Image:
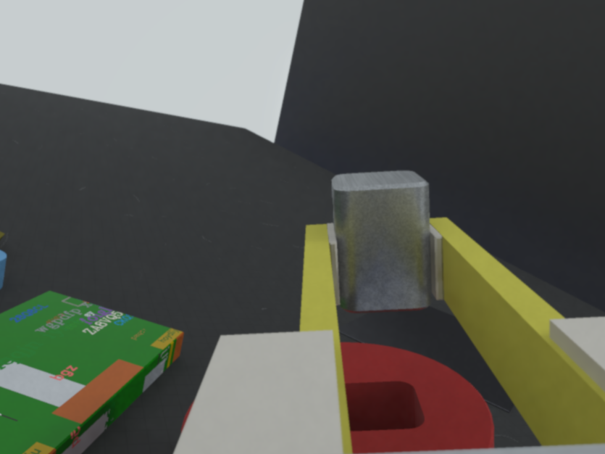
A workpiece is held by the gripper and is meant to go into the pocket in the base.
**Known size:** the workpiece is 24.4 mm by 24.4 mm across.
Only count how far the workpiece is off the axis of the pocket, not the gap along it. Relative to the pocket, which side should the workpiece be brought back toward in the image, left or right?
Left
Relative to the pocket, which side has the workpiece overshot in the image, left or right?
Right
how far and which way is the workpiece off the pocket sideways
3 mm right
